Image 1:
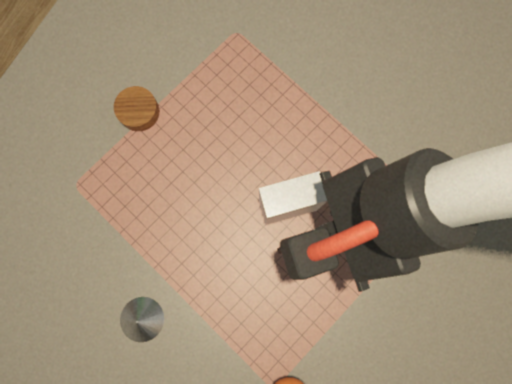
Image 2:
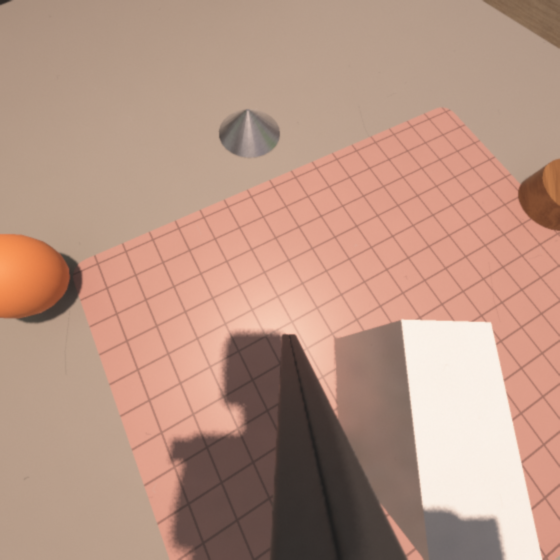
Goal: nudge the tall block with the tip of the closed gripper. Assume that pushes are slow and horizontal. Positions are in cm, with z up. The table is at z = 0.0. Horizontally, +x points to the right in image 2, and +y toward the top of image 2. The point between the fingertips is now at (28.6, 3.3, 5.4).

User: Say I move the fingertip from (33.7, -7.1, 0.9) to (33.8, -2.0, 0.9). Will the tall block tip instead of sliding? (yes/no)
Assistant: no

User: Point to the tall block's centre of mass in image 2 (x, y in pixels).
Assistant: (394, 403)
